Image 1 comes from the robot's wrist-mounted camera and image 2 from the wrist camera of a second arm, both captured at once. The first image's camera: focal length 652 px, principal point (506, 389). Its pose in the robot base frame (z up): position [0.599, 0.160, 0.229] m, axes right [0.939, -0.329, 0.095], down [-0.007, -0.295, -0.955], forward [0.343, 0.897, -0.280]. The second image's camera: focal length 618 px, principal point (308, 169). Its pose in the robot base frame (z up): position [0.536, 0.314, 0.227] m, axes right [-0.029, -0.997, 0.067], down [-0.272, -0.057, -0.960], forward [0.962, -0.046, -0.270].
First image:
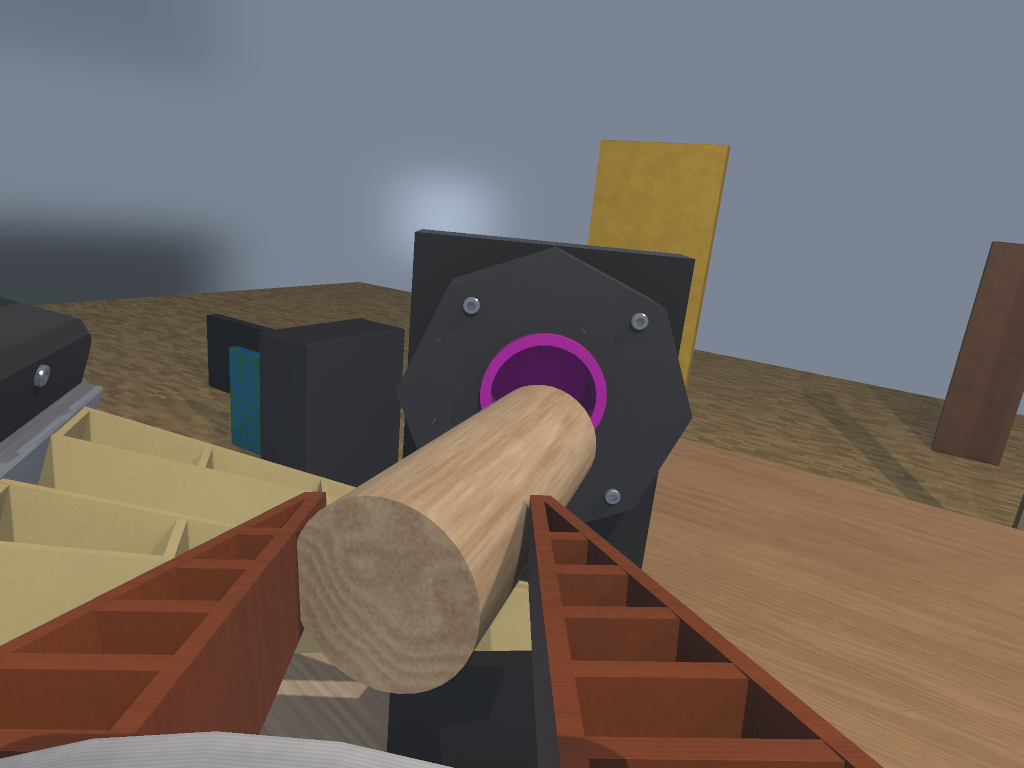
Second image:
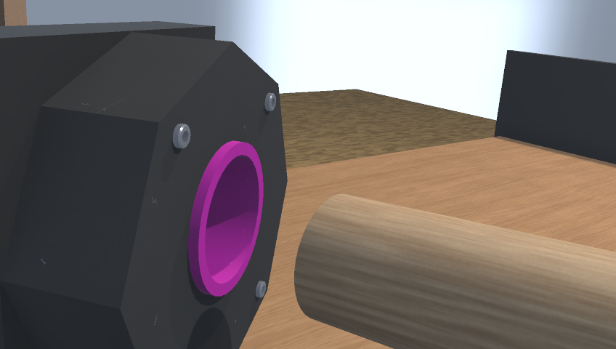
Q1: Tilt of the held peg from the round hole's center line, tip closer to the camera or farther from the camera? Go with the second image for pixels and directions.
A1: Farther

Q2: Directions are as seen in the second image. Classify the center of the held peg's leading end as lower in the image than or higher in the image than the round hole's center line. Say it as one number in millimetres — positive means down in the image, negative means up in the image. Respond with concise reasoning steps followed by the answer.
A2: Tip at (332, 256), round hole at (234, 218)
Gap along the axis ≈ 25.0 mm
Pushed straight in, it lands at (230, 237)
Its miss has a component of 18.7 px down in the image
Scale that way ≈ 4.27 px/mm
Offset = 18.7 / 4.27 = 4.4 mm
Final answer: 4.4

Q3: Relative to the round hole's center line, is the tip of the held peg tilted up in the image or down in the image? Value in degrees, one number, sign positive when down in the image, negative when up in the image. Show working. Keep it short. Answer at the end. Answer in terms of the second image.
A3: Tip at (332, 256)
50 mm back along its center line: (565, 323)
If it were straight, that would be at (570, 301)
The difference has a component of 19.5 px down in the image
At about 5.32 px/mm, that's 19.5 / 5.32 = 3.7 mm
Its back end leans asin(3.7 / 50) = 4° that way, so its tip points up in the image
Final answer: -4

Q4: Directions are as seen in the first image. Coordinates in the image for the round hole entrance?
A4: (543, 397)

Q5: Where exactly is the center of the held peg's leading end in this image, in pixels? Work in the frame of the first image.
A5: (540, 440)

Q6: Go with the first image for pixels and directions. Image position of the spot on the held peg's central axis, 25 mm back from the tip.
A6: (510, 470)

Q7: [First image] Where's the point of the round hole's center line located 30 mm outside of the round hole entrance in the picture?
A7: (550, 433)

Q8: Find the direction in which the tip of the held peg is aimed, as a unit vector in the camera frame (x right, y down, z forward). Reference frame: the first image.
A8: [0.31, -0.18, 0.93]

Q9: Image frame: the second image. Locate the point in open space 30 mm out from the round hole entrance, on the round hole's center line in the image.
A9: (357, 241)

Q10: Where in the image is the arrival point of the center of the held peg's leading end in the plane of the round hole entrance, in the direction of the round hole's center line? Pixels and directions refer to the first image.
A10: (535, 409)
